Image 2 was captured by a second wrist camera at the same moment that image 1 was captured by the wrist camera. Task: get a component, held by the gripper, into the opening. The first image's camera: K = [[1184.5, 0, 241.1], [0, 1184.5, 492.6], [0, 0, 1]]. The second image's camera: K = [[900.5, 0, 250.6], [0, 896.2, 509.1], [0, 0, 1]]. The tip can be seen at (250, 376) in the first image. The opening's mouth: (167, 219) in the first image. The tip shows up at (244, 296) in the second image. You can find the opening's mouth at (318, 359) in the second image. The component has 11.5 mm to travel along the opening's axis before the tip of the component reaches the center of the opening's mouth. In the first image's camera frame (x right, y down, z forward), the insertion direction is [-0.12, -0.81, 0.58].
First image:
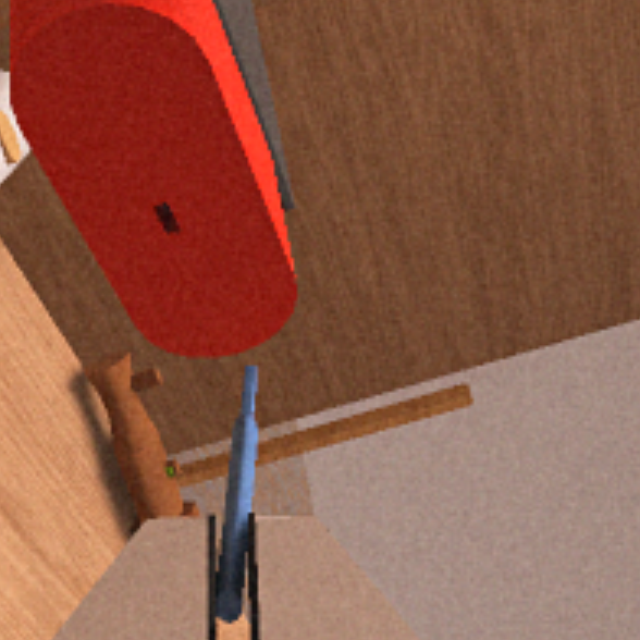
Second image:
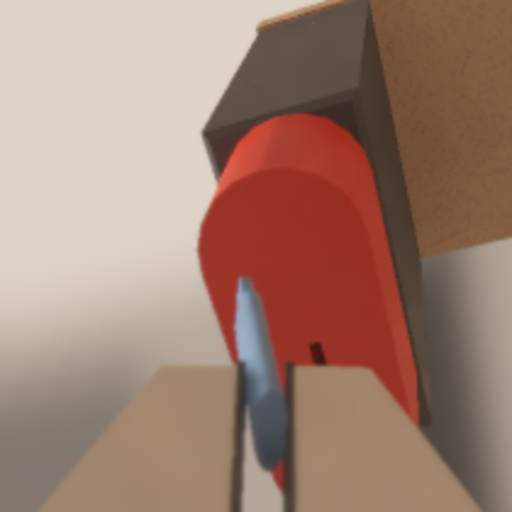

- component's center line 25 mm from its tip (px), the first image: (230, 581)
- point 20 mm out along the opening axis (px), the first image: (183, 361)
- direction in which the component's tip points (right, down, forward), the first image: [0.08, -0.85, 0.52]
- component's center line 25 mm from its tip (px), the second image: (266, 414)
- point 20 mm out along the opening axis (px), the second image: (306, 453)
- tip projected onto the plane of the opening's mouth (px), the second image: (257, 251)
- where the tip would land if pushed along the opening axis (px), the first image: (238, 300)
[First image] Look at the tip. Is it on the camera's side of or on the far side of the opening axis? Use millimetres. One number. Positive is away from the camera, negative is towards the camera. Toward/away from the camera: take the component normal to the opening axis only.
13
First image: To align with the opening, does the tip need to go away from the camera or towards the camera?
towards
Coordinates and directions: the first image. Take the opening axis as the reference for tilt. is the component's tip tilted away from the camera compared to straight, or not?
no
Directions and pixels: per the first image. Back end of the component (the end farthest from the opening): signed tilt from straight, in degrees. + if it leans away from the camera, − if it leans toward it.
3.0°
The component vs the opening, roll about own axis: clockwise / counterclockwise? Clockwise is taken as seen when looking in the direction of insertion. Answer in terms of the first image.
clockwise
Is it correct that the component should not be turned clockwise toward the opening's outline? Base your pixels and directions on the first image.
Yes
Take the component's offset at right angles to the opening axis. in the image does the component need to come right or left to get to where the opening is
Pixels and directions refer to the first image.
left
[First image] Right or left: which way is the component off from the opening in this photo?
It's off to the right.
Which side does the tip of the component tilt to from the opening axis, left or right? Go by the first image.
right
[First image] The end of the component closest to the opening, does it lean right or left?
It leans right.
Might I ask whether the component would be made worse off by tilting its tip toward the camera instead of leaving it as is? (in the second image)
No
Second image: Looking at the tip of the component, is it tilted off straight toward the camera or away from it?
Away
